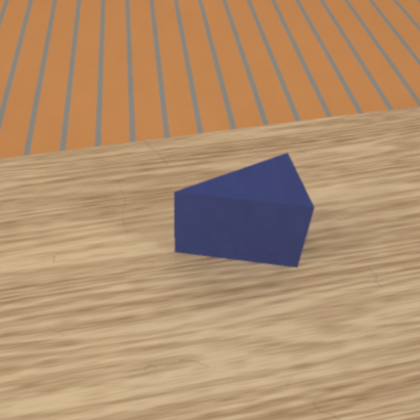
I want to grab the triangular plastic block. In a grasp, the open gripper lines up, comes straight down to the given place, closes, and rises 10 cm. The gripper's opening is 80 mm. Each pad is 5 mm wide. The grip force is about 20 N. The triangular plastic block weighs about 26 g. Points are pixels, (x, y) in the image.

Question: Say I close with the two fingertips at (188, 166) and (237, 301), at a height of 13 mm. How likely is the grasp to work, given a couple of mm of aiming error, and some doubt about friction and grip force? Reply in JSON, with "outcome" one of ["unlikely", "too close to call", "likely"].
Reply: {"outcome": "likely"}
